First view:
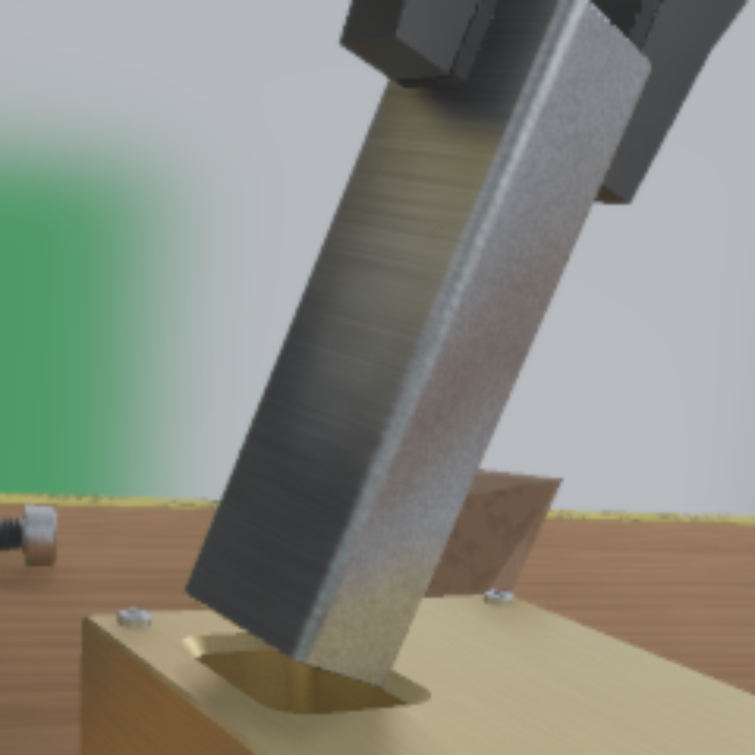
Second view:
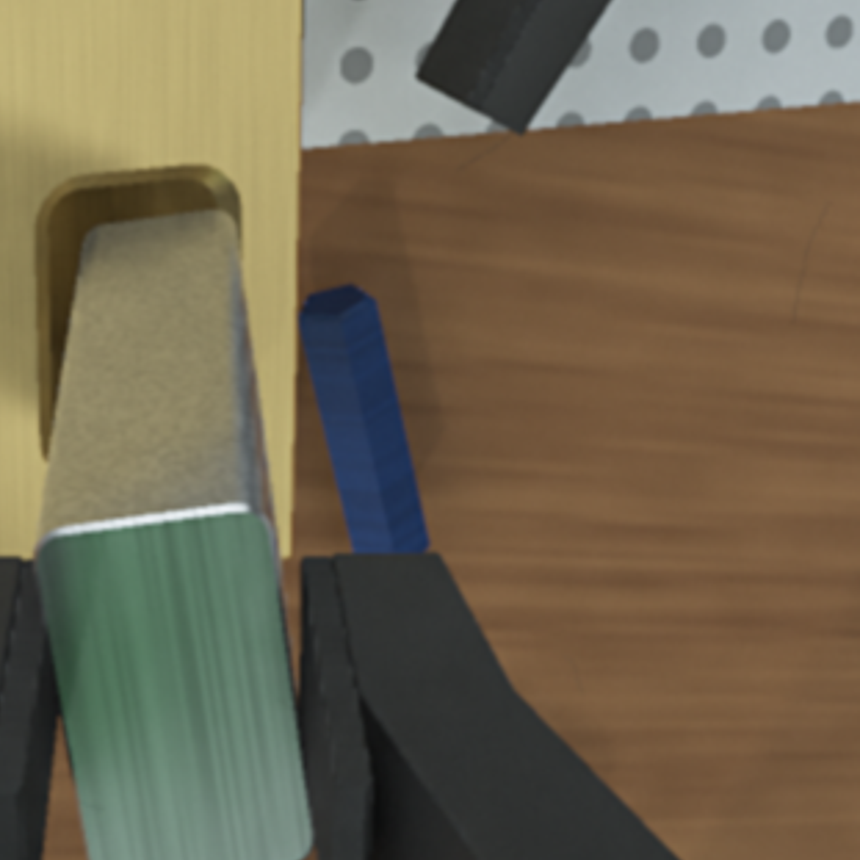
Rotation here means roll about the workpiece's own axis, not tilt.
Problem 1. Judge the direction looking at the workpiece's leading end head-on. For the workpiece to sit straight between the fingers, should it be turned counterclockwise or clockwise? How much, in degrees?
counterclockwise, 8°

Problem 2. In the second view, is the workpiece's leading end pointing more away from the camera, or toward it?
away
